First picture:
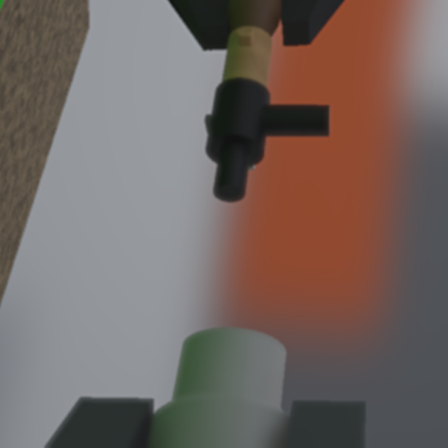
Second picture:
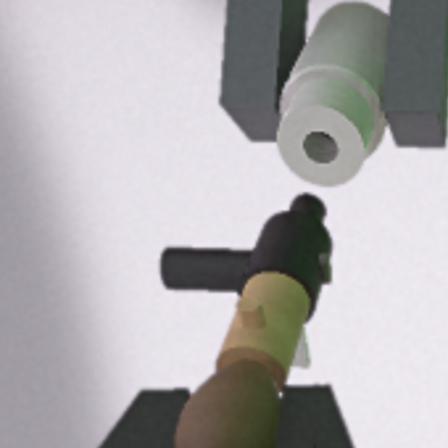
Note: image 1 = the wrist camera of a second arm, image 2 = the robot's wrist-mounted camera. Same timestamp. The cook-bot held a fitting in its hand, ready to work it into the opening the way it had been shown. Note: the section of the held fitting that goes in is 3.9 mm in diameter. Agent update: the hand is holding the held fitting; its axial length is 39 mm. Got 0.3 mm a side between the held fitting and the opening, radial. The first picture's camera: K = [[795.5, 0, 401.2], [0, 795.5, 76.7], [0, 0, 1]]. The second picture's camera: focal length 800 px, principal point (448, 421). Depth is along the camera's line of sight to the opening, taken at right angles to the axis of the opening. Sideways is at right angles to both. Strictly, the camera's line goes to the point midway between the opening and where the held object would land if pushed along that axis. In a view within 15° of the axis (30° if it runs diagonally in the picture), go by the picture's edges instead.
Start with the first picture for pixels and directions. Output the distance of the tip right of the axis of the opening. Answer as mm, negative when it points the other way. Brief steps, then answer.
Tip at (229, 193), opening at (234, 350)
Gap along the axis ≈ 18.2 mm
Pushed straight in, it lands at (203, 337)
Its miss has a component of 32.4 px left
Scale that way ≈ 9.48 px/mm
Offset = 32.4 / 9.48 = 3.4 mm
So: -3.4

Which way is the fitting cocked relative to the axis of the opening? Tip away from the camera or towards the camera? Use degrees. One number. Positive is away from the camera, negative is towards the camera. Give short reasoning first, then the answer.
Tip at (229, 193)
30 mm back along its center line: (253, 21)
If it were straight, that would be at (258, 24)
The difference has a component of 2.7 px towards the camera
At about 4.92 px/mm, that's 2.7 / 4.92 = 0.5 mm
Its back end leans asin(0.5 / 30) = 1° that way, so its tip points away from the camera
So: 1

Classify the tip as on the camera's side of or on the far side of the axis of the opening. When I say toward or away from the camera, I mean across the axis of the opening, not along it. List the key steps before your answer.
The first picture: tip at (229, 193), opening at (234, 350)
The second picture: tip at (309, 208), opening at (320, 147)
Let g be the gap along the axis, d the offset away from the first picture's camera, and s the offset to the right in the first picture
s ≈ -3.4 mm
In the first picture it looks 17.8 mm out along the axis: 0.92 g - 0.4 d - 0.01 s = 17.8
In the second picture it looks 6.2 mm out along the axis: 0.53 g + 0.68 d + 0.51 s = 6.2
Solving: g = 18.2 mm, d = -2.5 mm
So: camera's side

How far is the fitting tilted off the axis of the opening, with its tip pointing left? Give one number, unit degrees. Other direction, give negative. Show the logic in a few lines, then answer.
Tip at (229, 193)
30 mm back along its center line: (253, 21)
If it were straight, that would be at (258, 24)
The difference has a component of 5.6 px left
At about 6.93 px/mm, that's 5.6 / 6.93 = 0.8 mm
Its back end leans asin(0.8 / 30) = 2° that way, so its tip points right
So: -2
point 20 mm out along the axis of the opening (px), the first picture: (256, 197)
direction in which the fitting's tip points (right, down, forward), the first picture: [0.02, 0.75, -0.67]
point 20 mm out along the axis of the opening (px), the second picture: (283, 242)
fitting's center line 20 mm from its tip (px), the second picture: (266, 329)
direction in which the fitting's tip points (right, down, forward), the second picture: [0.07, -0.73, 0.68]
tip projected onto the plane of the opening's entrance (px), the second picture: (340, 124)

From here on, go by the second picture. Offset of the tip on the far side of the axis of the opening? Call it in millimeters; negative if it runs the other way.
-4.2

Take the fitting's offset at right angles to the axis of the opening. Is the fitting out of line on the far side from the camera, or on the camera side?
On the camera side, 4.2 mm.
